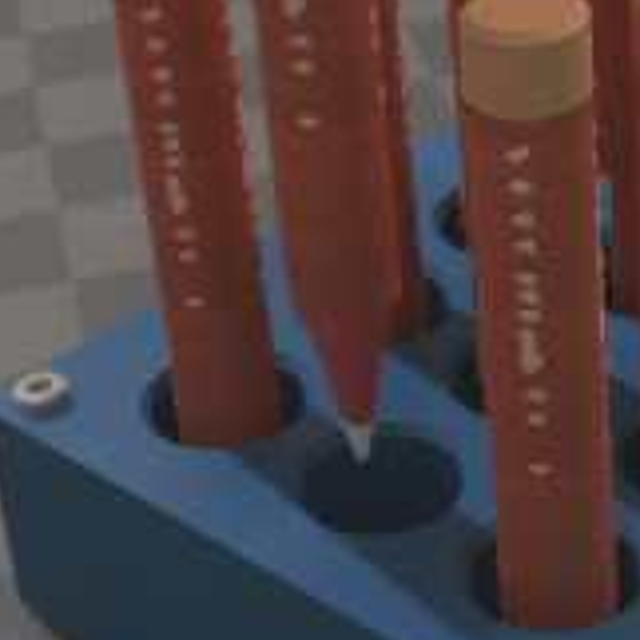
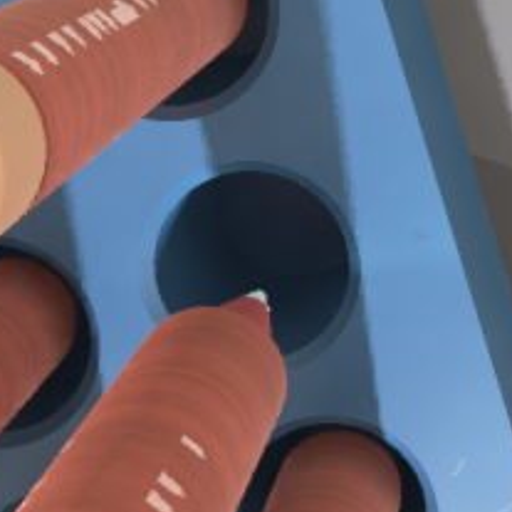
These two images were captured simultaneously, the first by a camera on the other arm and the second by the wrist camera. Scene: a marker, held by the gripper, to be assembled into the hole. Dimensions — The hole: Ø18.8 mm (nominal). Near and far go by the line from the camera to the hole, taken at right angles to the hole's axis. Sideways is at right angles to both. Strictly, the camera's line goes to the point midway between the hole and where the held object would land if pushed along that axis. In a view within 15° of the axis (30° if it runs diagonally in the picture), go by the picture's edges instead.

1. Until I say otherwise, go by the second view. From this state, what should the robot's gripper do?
It's lined up and straight, so guide it straight in.
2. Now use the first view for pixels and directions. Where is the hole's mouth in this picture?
(382,476)
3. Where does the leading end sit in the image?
(362,457)
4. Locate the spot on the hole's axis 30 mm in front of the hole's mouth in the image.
(358,253)
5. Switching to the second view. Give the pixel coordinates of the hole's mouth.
(249,270)
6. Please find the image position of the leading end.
(259,297)
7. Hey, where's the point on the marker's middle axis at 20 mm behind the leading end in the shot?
(215,371)
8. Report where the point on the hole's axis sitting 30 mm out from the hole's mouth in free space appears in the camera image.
(178,382)
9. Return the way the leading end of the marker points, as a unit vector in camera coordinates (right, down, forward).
[0.00, -0.13, 0.99]
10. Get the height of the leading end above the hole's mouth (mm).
2.1
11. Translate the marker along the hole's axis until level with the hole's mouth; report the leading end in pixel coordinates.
(263,290)
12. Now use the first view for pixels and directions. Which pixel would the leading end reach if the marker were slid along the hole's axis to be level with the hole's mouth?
(364,471)
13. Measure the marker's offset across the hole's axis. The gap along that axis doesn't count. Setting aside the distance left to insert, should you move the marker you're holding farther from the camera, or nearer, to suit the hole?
Nearer
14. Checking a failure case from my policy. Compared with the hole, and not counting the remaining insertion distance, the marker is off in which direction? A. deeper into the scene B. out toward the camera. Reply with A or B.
A
